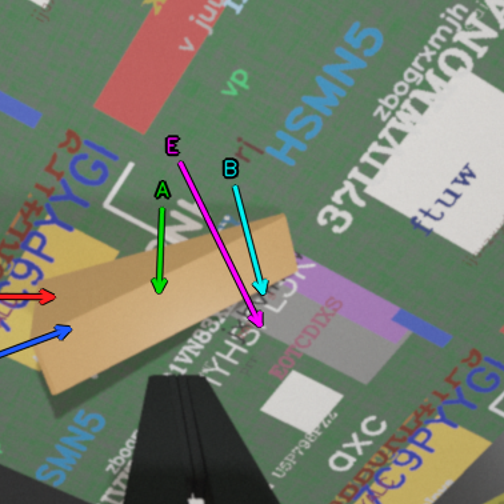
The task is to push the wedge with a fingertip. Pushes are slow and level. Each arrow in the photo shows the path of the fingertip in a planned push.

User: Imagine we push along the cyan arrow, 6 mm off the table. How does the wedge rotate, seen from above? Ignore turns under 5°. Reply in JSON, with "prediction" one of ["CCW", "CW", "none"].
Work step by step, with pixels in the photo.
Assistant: The push goes from [235, 186] to [262, 292].
In the photo, it goes mostly down.
The center of mass is at [133, 301]. Projected to the push's height, it's at [132, 290].
The push's line passes right of the center of mass.
Pushing down, right of the center of mass, turns it clockwise.
Answer: {"prediction": "CW"}
